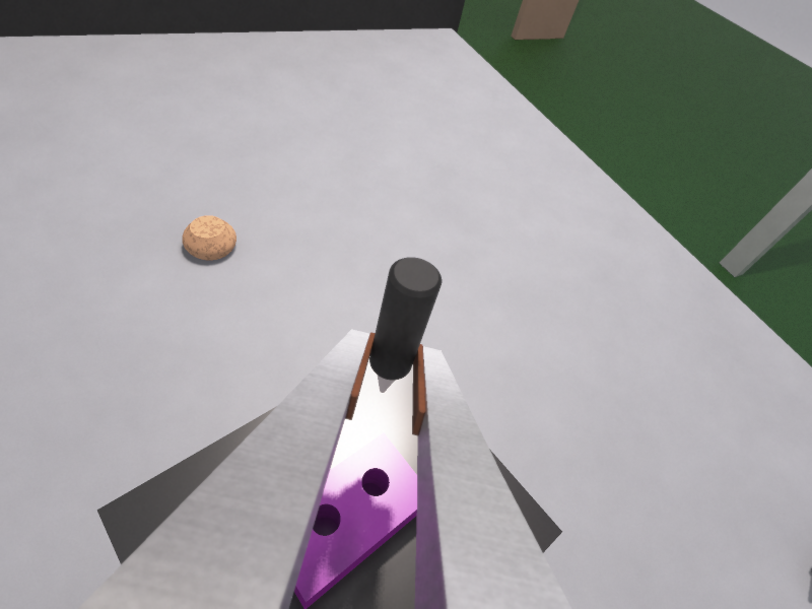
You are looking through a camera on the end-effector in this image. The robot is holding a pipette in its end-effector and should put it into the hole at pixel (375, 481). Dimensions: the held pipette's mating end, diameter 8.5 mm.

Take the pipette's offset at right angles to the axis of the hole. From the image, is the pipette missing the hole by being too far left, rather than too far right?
Yes
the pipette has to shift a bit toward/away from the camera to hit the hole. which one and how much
toward, 14.2 mm
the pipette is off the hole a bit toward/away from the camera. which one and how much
away, 14.2 mm
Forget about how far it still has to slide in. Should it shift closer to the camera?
Yes
